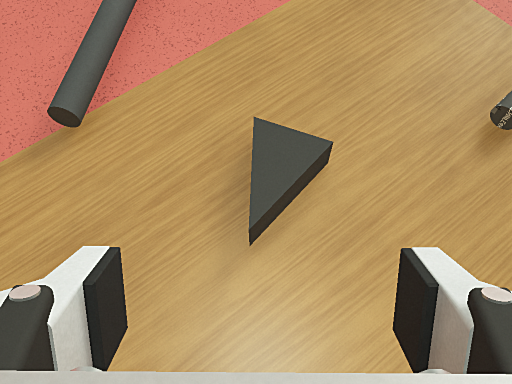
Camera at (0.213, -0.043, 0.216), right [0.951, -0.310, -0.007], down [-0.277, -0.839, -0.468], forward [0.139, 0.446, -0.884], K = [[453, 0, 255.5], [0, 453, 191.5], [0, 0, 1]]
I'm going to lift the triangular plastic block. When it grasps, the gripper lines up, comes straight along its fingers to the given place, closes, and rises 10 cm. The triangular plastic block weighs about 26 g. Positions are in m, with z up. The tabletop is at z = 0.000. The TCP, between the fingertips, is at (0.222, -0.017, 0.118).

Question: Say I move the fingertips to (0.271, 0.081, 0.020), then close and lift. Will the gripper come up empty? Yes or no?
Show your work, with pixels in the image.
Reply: Open fingertips: (234, 138) and (348, 138)
Their height above the table: 0.020 m
Way in: clear.
The fingers overlap it by 0.012 m from their tips.
Width at the pads: 0.041 m
Once gripped, the pads press on it head-on.
Weight: about 26 g
Center of mass: (278, 170)
The pads can hold that.
Answer: No
